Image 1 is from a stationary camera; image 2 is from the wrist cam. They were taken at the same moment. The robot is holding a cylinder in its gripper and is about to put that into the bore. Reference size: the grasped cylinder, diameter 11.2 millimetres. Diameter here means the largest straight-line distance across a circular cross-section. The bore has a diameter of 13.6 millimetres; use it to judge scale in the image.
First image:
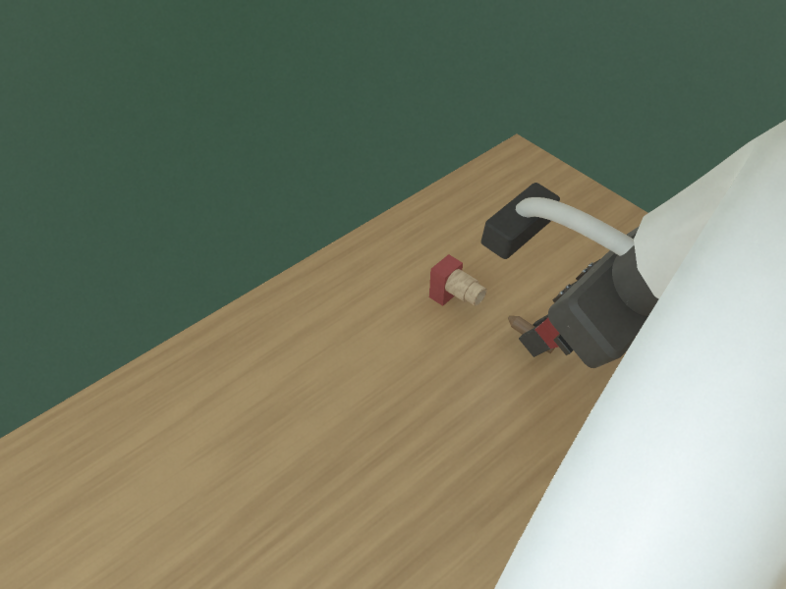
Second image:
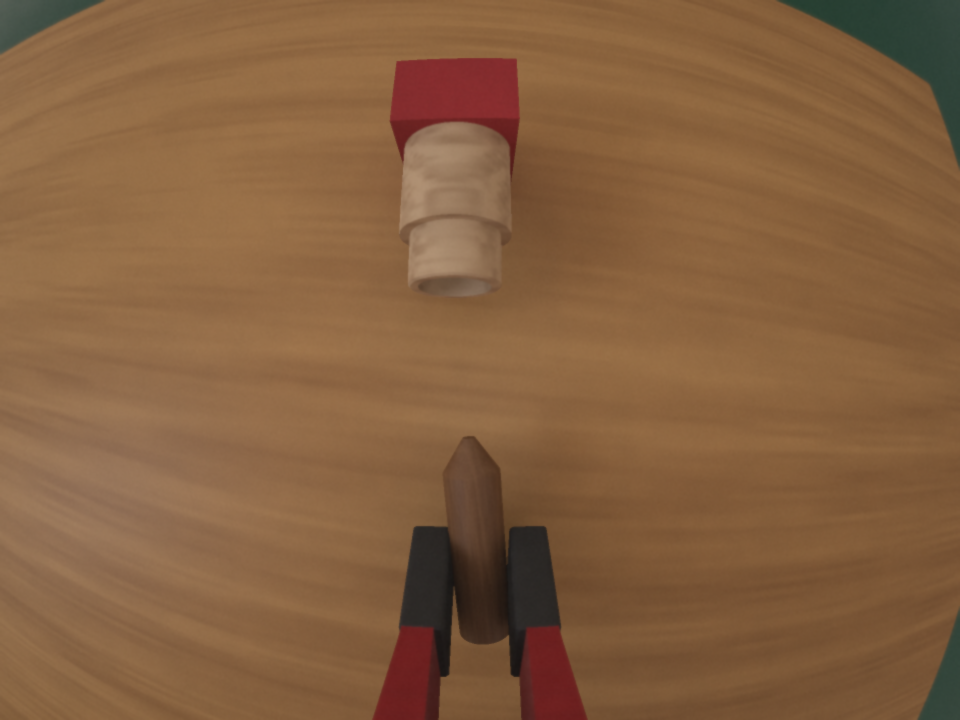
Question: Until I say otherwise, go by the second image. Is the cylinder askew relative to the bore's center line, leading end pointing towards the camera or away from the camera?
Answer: towards
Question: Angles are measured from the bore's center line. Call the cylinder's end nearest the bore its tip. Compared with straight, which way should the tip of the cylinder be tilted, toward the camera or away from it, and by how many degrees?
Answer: Away from the camera, 8.9°
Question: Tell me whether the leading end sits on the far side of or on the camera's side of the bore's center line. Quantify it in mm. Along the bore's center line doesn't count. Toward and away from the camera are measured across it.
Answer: 5.6 mm to the far side
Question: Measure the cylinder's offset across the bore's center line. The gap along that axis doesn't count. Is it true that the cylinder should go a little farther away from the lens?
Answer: No
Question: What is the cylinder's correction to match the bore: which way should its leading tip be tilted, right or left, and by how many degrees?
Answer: Right, 4.5 degrees
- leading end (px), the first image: (508, 316)
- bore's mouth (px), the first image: (480, 297)
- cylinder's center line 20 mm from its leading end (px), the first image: (528, 330)
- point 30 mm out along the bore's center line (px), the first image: (509, 315)
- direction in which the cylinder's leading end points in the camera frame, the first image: [-0.78, -0.55, 0.30]
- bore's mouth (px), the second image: (454, 287)
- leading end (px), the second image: (468, 437)
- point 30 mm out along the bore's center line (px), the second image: (453, 453)
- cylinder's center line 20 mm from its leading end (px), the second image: (476, 533)
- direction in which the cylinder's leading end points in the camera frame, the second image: [-0.07, -1.00, -0.06]
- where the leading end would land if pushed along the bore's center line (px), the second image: (469, 295)
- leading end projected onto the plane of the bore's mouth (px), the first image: (481, 300)
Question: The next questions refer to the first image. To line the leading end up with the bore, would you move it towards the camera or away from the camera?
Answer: towards
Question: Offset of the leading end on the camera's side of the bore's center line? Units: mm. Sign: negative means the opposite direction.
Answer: -6.0
